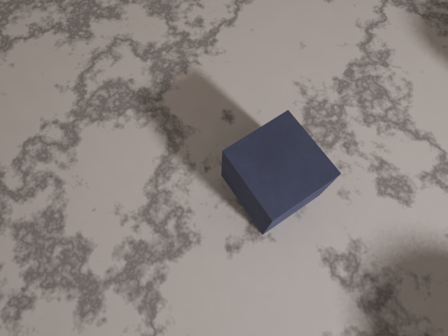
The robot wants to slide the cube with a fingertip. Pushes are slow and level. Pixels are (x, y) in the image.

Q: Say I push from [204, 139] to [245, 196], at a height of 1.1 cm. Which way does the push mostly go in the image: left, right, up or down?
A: down

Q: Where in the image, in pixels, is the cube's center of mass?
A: [274, 174]

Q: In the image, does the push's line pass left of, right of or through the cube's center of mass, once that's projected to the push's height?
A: Left of it

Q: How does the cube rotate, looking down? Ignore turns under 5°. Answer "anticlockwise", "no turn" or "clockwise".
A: anticlockwise
